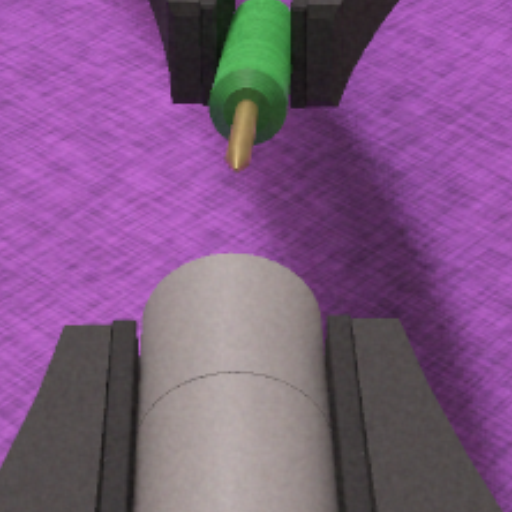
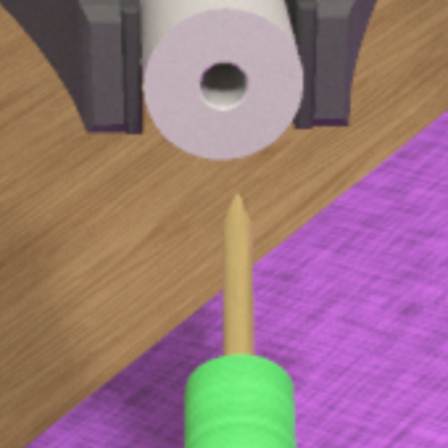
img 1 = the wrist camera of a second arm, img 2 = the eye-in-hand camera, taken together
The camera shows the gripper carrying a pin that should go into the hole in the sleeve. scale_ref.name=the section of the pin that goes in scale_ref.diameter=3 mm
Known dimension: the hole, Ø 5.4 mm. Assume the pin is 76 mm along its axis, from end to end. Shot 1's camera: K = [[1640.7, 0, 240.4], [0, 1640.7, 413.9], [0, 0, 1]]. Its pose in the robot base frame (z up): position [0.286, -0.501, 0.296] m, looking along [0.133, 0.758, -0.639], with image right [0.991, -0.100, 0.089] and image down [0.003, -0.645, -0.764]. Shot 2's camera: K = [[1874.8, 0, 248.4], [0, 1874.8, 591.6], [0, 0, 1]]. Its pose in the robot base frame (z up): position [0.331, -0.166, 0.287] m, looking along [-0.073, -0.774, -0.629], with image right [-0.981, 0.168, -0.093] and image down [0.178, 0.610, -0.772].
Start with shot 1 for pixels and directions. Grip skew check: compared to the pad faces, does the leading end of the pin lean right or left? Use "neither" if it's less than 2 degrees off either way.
neither
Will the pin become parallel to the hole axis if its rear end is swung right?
No
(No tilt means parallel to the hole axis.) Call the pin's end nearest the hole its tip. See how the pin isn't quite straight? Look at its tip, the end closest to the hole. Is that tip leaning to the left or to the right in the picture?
Left
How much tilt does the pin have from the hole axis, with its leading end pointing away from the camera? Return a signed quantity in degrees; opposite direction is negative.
-14
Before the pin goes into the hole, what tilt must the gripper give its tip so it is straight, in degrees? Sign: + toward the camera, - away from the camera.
-14°
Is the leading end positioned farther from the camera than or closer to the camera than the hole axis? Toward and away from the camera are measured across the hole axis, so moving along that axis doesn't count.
Closer
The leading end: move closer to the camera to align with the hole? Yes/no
No
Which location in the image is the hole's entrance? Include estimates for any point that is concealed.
(231, 328)
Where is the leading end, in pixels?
(235, 170)
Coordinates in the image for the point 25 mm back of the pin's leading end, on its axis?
(246, 112)
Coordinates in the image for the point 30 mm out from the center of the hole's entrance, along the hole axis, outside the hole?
(228, 173)
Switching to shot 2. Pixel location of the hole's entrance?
(223, 86)
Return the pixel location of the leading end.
(236, 195)
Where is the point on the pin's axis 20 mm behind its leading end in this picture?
(238, 335)
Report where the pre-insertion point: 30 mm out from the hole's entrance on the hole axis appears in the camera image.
(246, 208)
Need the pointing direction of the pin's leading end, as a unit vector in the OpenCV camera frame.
[-0.01, -0.80, 0.60]
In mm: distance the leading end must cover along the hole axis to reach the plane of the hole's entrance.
29 mm
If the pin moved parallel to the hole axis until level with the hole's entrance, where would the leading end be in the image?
(216, 77)
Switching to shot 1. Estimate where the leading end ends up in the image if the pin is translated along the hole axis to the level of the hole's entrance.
(240, 319)
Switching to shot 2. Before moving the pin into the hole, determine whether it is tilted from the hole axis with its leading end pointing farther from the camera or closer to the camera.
Closer
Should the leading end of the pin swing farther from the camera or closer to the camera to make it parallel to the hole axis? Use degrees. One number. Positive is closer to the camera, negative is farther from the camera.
-13
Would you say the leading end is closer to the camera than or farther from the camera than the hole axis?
Closer
